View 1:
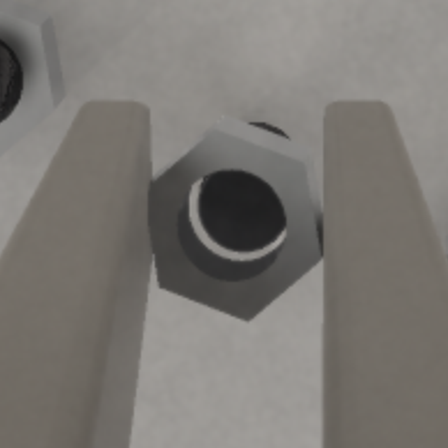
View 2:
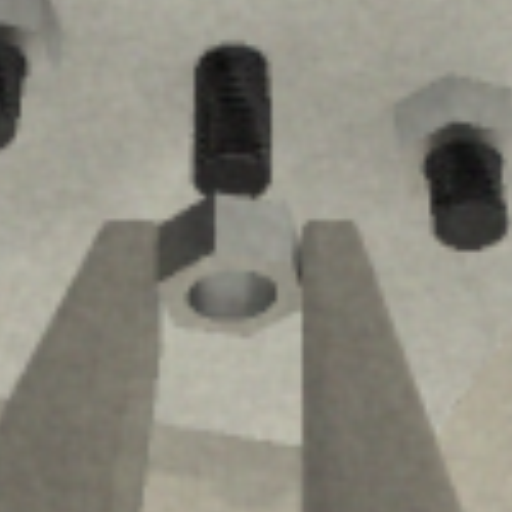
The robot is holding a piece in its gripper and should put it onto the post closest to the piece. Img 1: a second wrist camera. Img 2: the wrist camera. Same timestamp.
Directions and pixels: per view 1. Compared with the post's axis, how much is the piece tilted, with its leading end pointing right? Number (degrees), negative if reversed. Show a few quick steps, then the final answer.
Leading end at [241, 206]
10 mm back along its center line: [221, 244]
If it were straight, that would be at [228, 251]
The difference has a component of 6.3 px left
At about 18.0 px/mm, that's 6.3 / 18.0 = 0.4 mm
Its back end leans asin(0.4 / 10) = 2° that way, so its leading end points right
Final answer: +2
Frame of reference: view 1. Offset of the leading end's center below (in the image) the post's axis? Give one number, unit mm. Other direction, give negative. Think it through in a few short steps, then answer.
Leading end at [241, 206], post at [243, 206]
Gap along the axis ≈ 3.9 mm
Pushed straight on, it lands at [245, 190]
Its miss has a component of 16.0 px up in the image
Scale that way ≈ 16.31 px/mm
Offset = 16.0 / 16.31 = 1.0 mm
Final answer: -1.0
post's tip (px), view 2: [231, 181]
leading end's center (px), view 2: [230, 233]
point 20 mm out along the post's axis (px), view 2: [231, 430]
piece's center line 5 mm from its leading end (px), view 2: [232, 294]
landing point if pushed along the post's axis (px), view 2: [230, 190]
